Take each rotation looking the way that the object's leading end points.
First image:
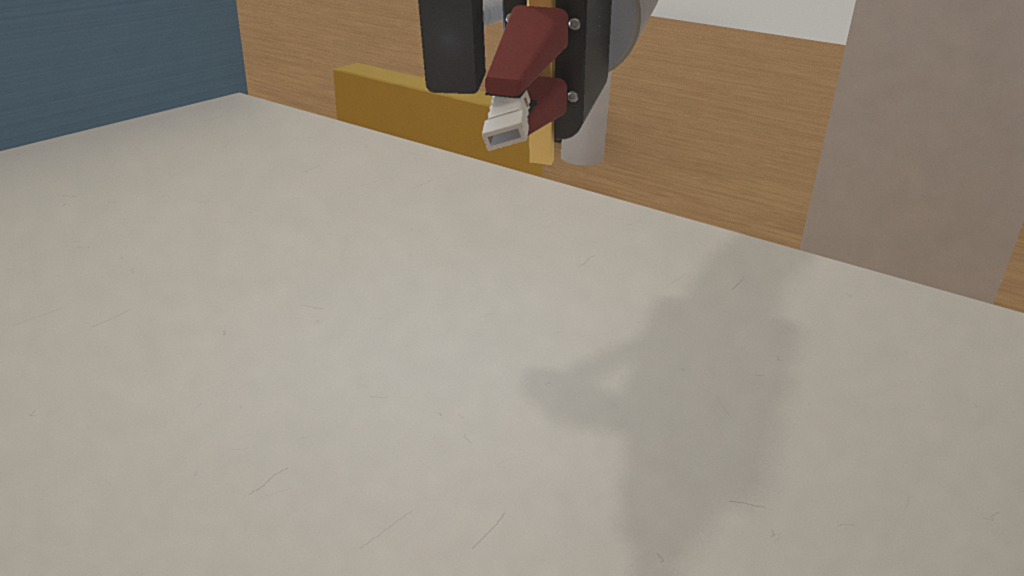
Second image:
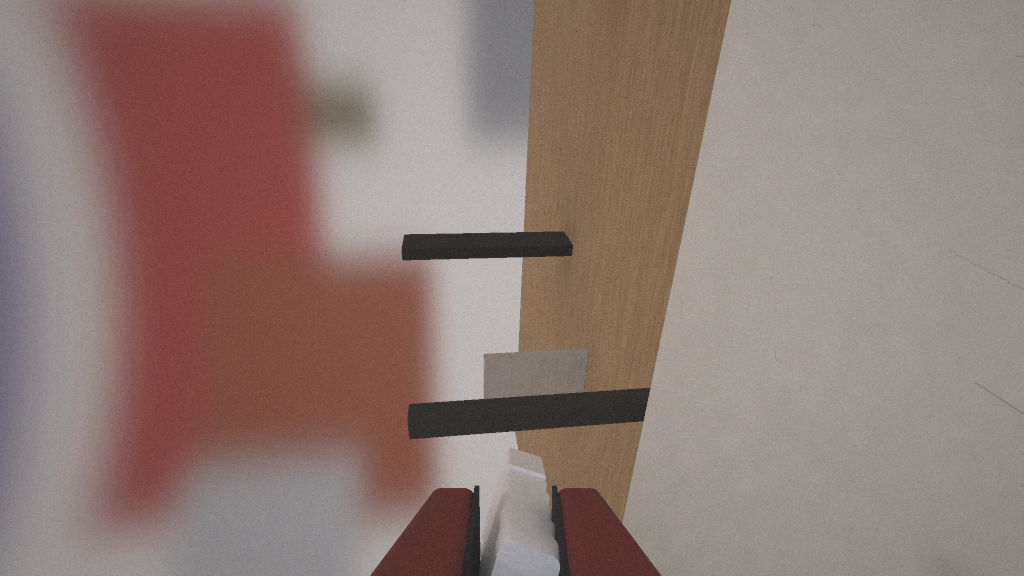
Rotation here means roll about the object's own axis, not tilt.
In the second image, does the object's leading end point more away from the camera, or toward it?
Away
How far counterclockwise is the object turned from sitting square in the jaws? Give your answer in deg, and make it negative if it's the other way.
-18
